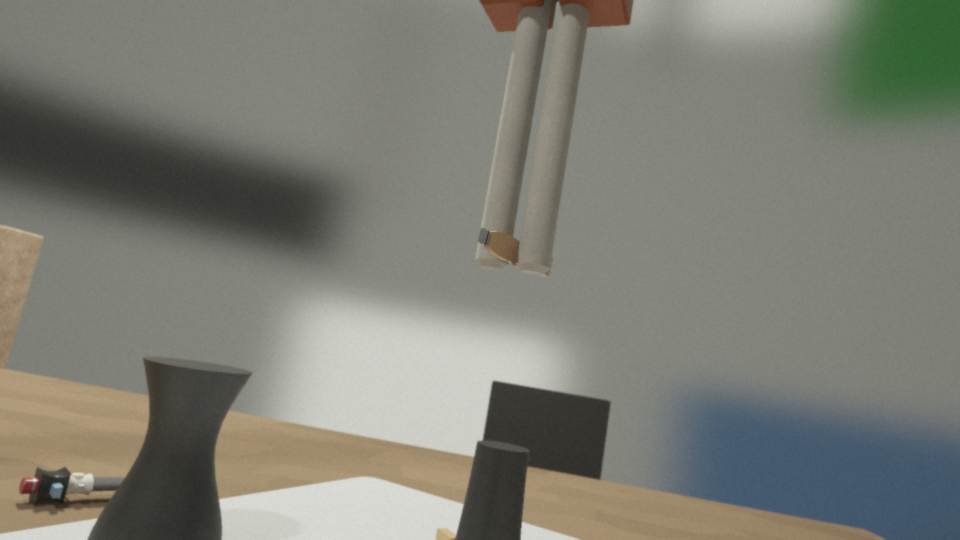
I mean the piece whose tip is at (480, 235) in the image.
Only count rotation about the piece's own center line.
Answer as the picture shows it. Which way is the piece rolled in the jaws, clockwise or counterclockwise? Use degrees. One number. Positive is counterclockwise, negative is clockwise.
-6
